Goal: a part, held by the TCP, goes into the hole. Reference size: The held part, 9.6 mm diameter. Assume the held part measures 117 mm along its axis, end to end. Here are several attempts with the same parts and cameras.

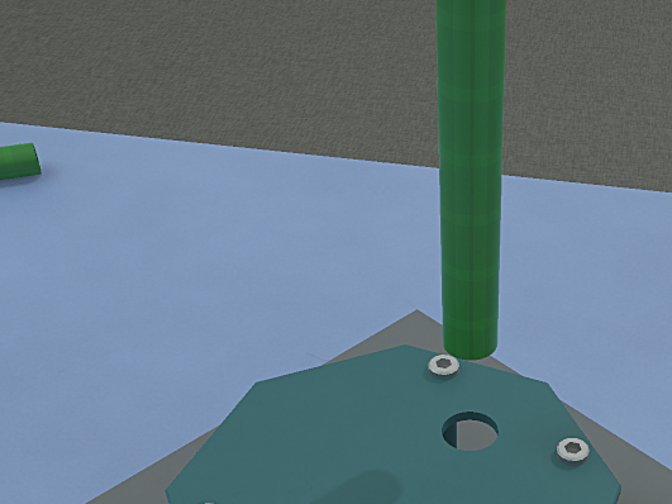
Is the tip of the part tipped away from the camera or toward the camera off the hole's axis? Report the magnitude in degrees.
0.0°
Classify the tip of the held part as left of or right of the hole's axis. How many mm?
0.0 mm
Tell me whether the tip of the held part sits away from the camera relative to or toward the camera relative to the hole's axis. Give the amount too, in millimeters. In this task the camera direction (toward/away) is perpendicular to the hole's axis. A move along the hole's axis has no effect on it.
0.0 mm

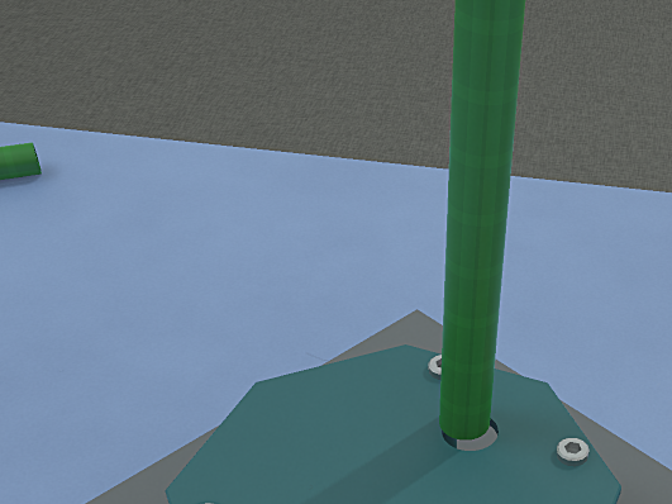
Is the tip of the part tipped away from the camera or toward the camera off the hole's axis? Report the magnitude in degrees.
Away, 0.7°
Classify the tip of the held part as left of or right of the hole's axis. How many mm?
Left, 1.0 mm
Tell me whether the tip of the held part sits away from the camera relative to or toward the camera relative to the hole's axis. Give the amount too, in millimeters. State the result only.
Away, 2.0 mm

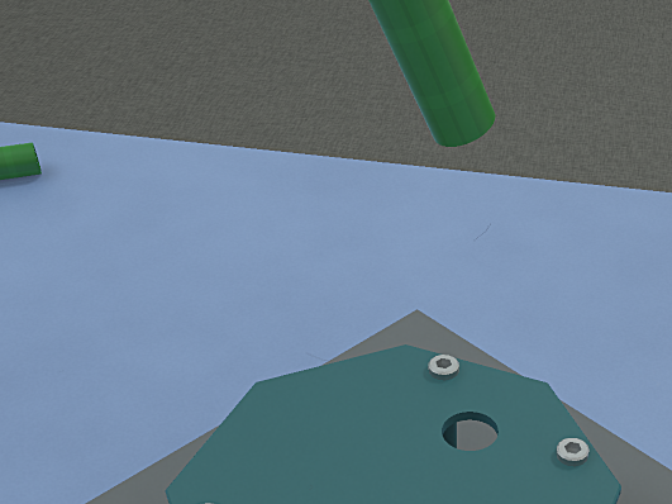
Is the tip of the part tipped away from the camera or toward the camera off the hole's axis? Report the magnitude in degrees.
Away, 5.2°
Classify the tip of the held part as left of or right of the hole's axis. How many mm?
Left, 1.0 mm
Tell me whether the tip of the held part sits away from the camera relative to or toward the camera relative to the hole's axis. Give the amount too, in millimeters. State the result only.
Toward, 3.4 mm

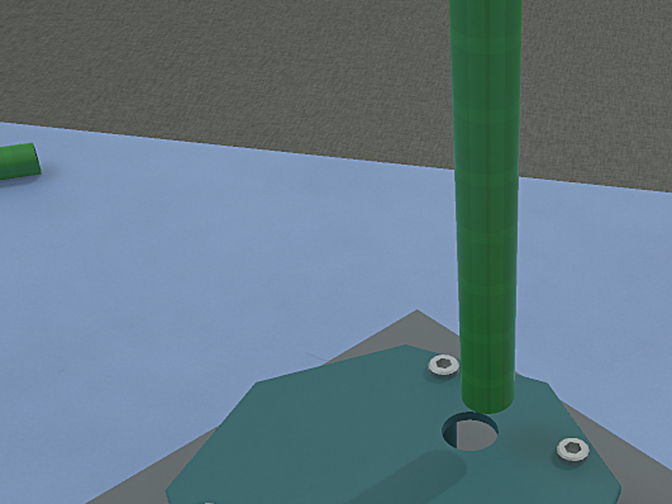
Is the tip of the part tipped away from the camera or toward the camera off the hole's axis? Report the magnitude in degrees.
Away, 2.8°
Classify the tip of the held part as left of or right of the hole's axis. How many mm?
Right, 3.2 mm
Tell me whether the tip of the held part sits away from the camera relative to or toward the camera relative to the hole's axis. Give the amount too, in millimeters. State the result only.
Toward, 2.0 mm

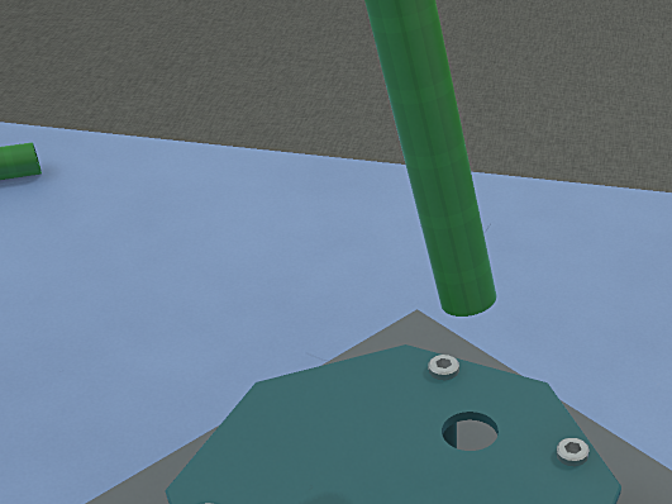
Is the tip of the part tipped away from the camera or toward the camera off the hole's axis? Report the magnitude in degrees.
Toward, 3.7°
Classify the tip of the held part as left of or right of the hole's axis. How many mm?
Left, 0.3 mm
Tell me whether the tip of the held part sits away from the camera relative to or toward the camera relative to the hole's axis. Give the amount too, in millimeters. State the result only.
Away, 0.5 mm
